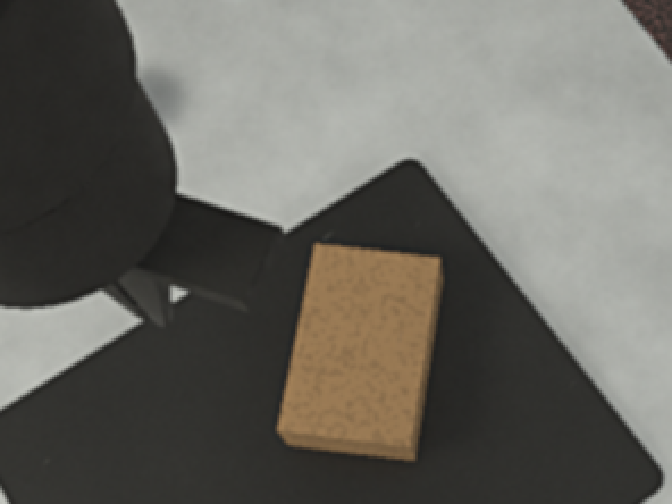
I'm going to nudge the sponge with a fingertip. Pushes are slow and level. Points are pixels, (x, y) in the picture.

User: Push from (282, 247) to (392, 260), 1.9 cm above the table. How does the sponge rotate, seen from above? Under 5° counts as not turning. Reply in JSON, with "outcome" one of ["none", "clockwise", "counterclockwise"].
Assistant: {"outcome": "clockwise"}
